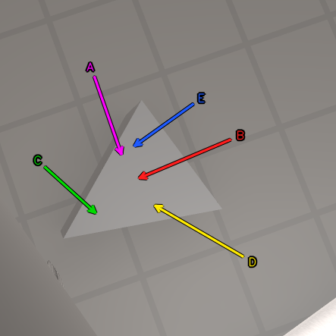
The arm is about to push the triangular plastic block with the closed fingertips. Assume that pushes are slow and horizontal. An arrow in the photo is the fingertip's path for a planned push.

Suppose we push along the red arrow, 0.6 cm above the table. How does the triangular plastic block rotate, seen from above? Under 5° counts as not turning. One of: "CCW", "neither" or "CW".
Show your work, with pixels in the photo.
The push goes from [230, 139] to [139, 177].
In the photo, it goes mostly left.
The center of mass is at [133, 182]. Projected to the push's height, it's at [129, 183].
The push's line passes through the center of mass.
Pushing left, through the center of mass, slides it with almost no turn.
Answer: neither
